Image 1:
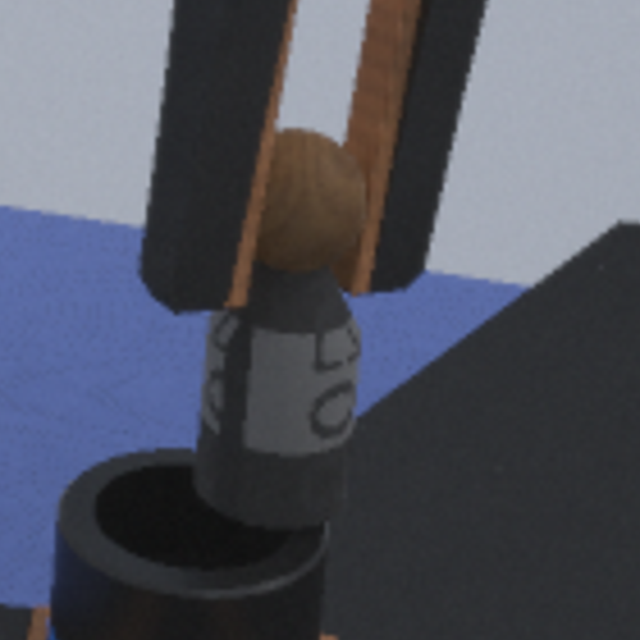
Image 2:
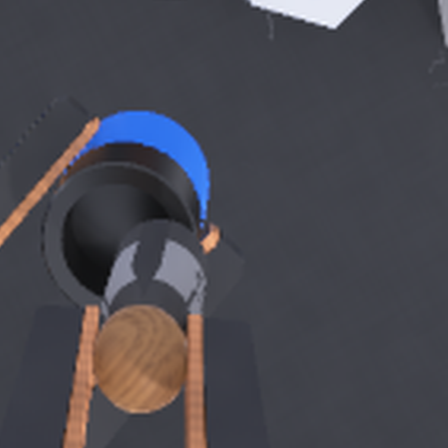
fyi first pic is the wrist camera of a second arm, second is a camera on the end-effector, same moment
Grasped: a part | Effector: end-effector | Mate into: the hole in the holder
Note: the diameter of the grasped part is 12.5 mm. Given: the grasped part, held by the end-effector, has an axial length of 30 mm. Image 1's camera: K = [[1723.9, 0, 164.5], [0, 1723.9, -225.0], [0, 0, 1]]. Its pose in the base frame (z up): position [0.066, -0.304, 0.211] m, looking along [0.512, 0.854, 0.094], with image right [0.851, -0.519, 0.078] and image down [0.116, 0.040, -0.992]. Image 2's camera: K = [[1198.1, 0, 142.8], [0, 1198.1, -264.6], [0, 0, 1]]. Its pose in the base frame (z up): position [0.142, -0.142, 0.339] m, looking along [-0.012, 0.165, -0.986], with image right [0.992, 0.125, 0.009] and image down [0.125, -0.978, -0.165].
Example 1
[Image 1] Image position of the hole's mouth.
[192, 513]
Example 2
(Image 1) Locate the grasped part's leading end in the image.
[269, 491]
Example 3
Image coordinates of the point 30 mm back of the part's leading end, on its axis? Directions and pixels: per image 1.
[302, 137]
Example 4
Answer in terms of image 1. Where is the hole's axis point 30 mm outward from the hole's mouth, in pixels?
[221, 152]
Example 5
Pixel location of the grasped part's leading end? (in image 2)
[162, 263]
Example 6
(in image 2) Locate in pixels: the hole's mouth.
[118, 242]
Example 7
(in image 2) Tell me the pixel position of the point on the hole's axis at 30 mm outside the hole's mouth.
[81, 350]
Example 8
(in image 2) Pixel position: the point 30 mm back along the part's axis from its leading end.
[134, 382]
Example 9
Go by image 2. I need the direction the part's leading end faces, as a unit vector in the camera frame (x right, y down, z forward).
[0.12, 0.00, 0.99]
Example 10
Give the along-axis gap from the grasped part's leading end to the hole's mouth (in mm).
1.2 mm
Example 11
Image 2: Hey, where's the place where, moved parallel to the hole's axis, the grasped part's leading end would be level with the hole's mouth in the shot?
[163, 259]
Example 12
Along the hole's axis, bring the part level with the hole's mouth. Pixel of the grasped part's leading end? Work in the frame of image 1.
[268, 505]
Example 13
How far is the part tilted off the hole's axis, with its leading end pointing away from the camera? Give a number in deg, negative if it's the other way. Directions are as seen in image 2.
-0.8
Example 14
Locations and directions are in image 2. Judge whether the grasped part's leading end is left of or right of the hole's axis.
right
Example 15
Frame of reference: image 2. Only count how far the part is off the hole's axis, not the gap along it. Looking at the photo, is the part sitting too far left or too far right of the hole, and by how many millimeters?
Too far right, 6.6 mm
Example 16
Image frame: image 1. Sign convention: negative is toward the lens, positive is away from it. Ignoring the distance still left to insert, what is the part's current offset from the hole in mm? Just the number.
2.6
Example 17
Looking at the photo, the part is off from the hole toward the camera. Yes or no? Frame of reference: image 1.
No
